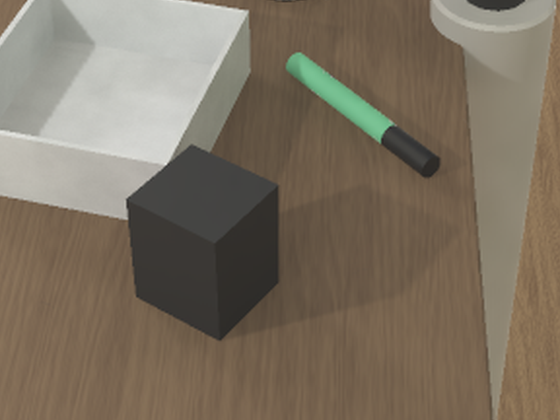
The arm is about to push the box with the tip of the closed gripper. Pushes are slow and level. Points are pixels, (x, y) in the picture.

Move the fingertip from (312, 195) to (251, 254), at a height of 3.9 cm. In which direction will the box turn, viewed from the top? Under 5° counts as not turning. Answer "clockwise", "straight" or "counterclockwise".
clockwise
